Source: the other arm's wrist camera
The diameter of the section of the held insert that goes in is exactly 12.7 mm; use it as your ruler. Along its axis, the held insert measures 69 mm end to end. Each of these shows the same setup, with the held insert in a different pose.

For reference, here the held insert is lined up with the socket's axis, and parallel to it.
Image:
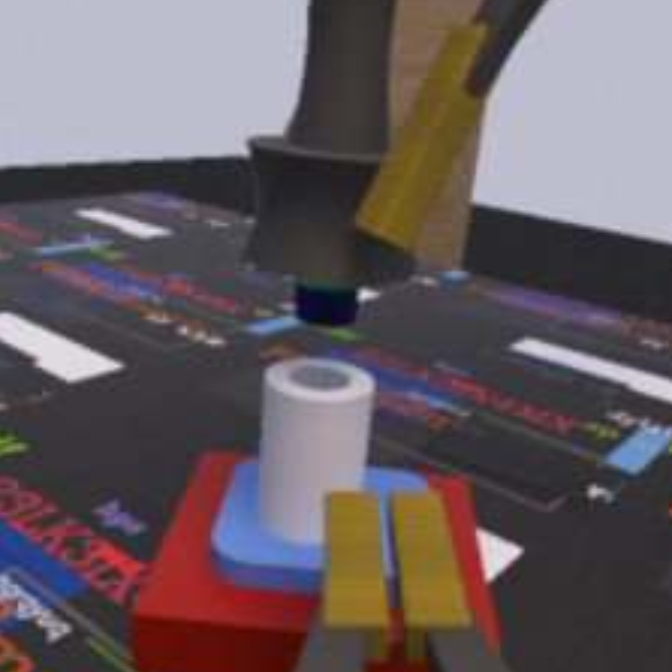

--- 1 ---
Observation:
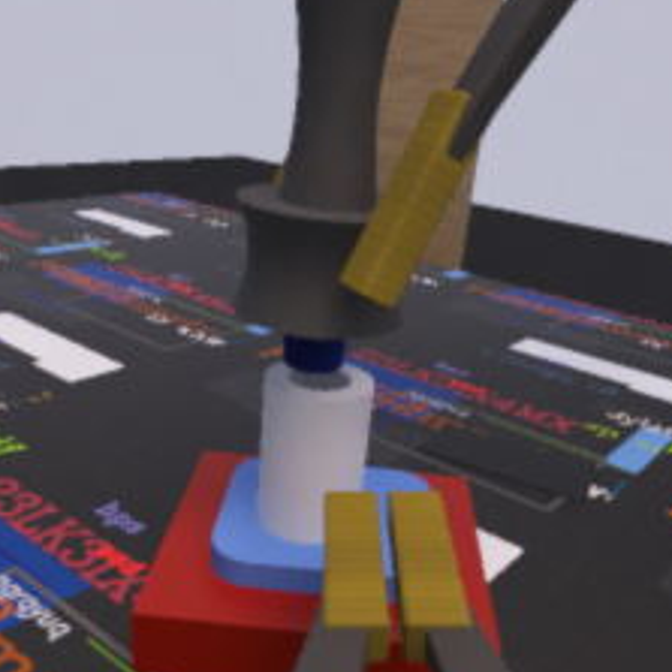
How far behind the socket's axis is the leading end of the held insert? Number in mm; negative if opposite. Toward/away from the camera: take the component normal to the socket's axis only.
-0.5
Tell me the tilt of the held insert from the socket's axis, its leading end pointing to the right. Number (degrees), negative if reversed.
-1
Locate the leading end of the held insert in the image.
[313, 362]
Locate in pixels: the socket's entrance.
[319, 378]
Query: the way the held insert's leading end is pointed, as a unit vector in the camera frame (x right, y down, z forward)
[-0.10, 0.90, 0.43]

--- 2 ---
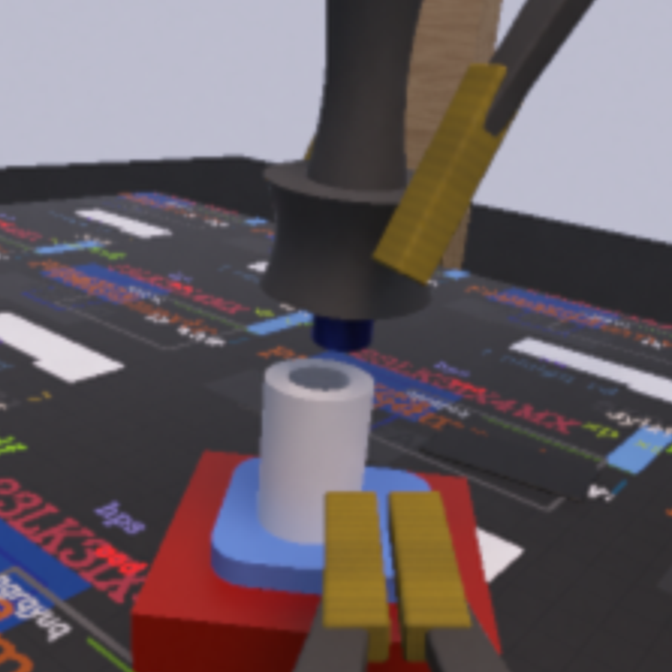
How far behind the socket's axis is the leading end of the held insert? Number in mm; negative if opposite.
2.3
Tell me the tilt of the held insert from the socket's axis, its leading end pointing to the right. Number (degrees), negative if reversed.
0
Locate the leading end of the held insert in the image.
[341, 340]
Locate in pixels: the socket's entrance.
[319, 378]
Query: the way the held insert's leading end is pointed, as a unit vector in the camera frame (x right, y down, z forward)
[-0.08, 0.87, 0.48]

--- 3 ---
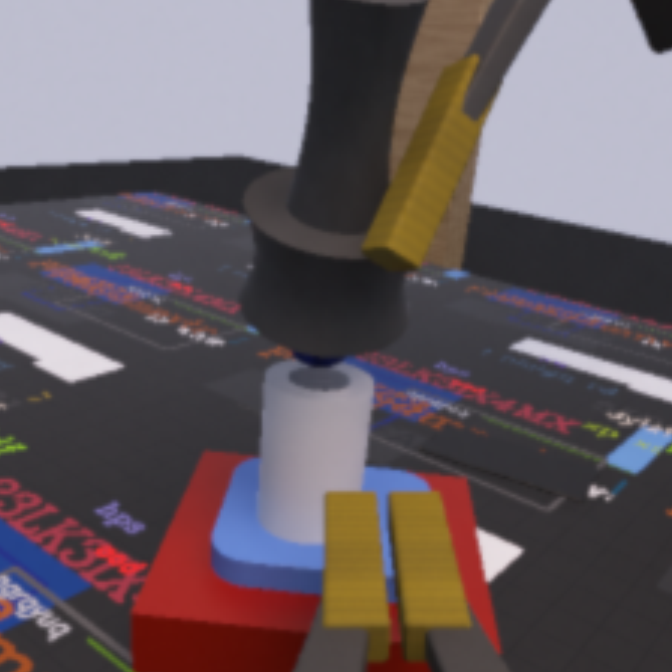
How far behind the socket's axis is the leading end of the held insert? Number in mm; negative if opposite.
4.2
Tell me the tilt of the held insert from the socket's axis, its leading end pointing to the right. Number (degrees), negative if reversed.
-3
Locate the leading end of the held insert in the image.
[318, 349]
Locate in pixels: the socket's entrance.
[319, 378]
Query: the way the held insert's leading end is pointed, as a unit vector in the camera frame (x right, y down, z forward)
[-0.12, 0.73, 0.67]

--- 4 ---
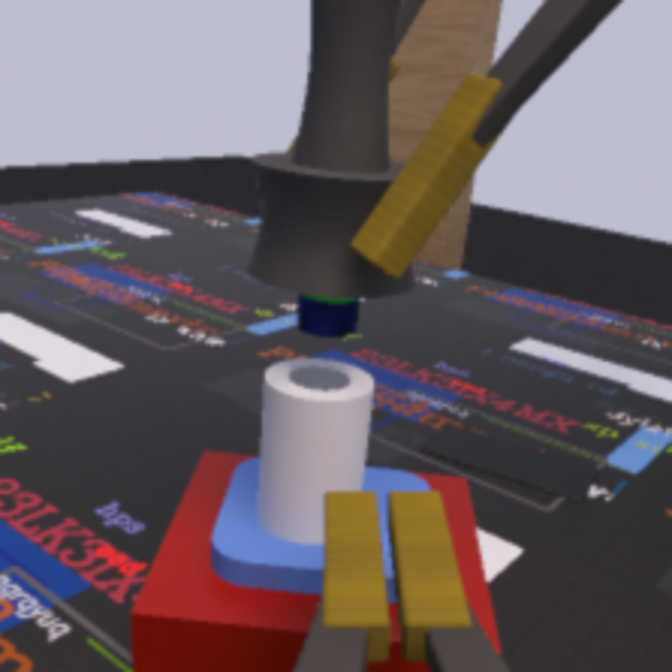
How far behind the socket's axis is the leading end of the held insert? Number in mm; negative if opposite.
4.7
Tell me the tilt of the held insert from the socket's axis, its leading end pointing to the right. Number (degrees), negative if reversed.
0
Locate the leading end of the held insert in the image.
[326, 328]
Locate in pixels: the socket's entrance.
[319, 378]
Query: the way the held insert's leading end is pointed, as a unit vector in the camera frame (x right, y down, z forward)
[-0.09, 0.91, 0.42]

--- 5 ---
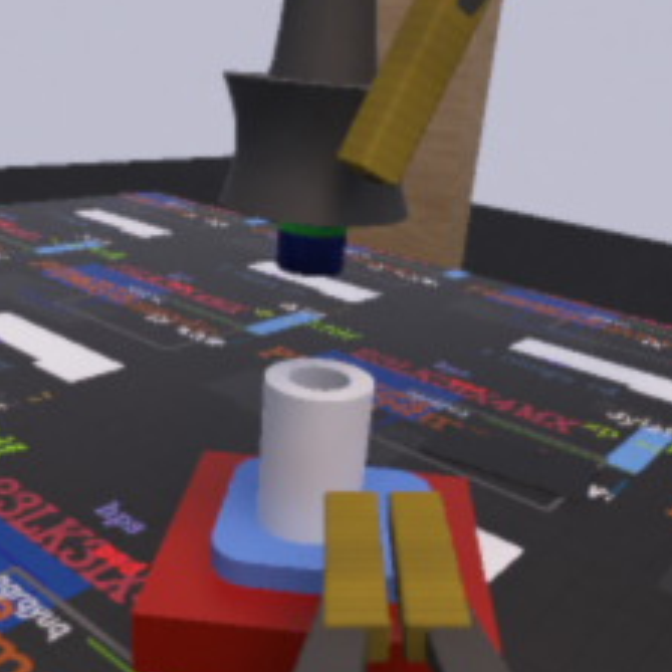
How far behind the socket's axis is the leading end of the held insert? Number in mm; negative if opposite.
-5.8
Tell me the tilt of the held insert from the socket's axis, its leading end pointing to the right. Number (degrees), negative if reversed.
0
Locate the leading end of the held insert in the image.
[309, 269]
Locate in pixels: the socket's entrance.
[319, 378]
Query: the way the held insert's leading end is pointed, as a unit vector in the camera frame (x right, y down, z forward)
[-0.09, 0.91, 0.42]
